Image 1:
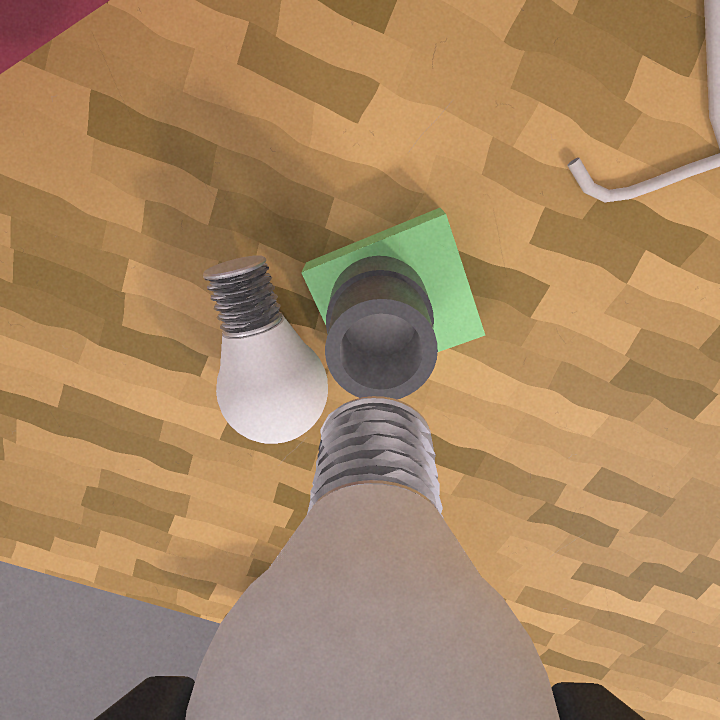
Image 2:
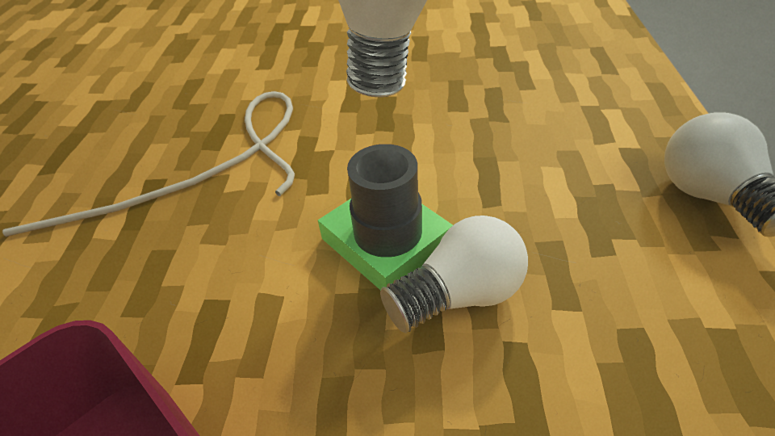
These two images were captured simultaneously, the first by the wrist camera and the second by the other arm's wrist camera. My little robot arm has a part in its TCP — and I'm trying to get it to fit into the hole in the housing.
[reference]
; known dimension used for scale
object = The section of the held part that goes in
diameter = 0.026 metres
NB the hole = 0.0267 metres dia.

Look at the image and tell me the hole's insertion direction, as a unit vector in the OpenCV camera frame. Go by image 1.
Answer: [0.02, -0.42, 0.91]

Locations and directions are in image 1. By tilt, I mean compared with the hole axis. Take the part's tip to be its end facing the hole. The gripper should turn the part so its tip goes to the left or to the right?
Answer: So the tip goes to the left.

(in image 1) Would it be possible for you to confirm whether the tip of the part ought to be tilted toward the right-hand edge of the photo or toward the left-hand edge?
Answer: It ought to be tilted toward the left-hand edge.

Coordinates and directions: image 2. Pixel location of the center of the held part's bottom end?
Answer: [375, 83]

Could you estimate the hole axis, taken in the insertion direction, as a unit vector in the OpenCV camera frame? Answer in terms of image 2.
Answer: [0.05, 0.69, 0.73]

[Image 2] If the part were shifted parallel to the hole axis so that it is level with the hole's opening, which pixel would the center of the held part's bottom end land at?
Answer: [382, 168]

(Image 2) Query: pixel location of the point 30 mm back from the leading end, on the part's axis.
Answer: [380, 13]

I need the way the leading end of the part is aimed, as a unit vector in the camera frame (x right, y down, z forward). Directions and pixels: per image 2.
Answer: [-0.09, 0.71, 0.70]

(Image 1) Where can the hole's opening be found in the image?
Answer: [381, 352]

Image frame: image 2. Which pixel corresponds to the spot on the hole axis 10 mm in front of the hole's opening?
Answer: [381, 150]

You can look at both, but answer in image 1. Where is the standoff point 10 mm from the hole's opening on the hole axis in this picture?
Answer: [381, 366]

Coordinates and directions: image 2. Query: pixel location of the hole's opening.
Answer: [382, 165]

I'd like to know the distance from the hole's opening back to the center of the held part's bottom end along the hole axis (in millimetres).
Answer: 49 mm

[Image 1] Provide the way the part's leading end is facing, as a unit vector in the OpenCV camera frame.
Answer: [0.04, -0.54, 0.84]

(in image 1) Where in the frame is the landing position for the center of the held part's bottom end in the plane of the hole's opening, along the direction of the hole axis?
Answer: [374, 351]

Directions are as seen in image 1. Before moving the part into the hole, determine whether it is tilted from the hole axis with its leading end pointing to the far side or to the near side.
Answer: Near side

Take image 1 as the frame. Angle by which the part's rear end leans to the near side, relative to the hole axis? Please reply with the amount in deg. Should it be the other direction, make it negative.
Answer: -8

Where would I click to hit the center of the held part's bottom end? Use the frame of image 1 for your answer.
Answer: [376, 437]

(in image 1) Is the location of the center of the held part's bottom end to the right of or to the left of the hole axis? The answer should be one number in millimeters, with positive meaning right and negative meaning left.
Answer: -2

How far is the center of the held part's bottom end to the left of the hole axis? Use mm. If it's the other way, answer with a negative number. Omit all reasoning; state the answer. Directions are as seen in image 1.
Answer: +2

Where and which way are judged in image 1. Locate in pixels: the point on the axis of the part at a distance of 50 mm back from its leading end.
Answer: [372, 675]

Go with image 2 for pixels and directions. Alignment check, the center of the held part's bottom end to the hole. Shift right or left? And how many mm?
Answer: 0 mm

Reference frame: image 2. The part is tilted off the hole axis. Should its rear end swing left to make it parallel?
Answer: Yes

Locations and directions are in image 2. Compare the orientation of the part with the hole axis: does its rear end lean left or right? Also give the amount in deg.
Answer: Right, 8°
